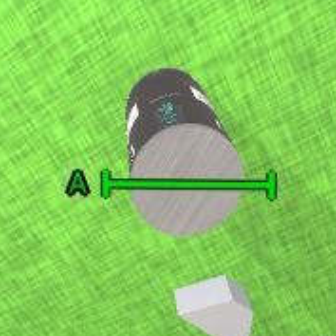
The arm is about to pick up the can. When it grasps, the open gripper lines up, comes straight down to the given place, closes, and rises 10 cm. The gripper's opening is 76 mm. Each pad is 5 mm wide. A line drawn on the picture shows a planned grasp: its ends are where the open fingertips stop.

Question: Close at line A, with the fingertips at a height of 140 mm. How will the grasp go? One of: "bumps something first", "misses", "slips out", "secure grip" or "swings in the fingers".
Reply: misses
